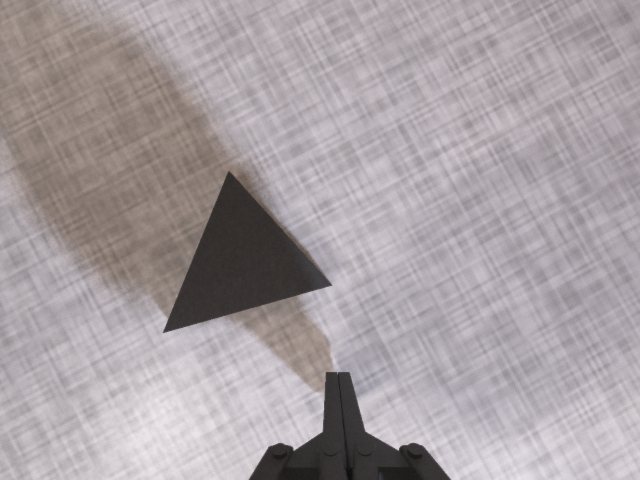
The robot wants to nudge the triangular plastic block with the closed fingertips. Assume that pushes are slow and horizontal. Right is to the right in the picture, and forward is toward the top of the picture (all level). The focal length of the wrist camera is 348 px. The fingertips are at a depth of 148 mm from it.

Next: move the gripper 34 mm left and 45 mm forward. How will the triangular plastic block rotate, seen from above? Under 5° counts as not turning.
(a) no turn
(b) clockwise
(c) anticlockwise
a
